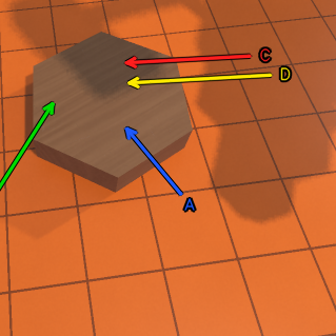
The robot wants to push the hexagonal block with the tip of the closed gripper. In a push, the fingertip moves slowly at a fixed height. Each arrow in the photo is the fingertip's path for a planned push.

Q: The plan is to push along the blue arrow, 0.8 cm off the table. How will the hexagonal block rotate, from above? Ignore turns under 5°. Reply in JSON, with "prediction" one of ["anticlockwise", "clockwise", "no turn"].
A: {"prediction": "no turn"}
